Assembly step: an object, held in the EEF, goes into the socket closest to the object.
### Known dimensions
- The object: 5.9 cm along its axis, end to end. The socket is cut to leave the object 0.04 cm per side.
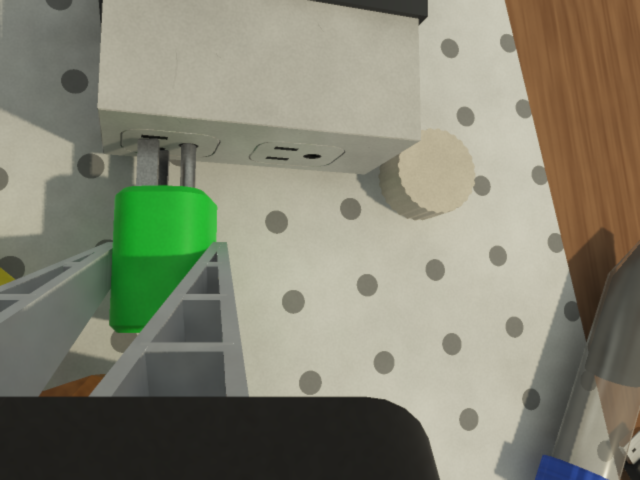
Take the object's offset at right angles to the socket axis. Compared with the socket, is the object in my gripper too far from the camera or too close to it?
It's too close to the camera.
